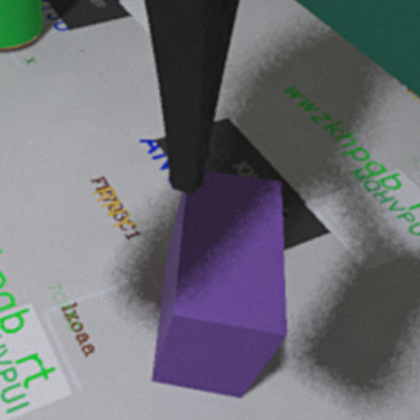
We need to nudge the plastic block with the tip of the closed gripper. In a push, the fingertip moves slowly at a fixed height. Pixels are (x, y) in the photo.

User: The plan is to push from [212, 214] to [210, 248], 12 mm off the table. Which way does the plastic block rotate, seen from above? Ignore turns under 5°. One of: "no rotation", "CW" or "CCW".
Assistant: no rotation

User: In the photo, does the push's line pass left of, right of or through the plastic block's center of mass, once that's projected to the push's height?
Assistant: Through it

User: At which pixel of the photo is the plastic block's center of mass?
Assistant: [214, 283]

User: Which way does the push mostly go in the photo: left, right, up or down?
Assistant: down
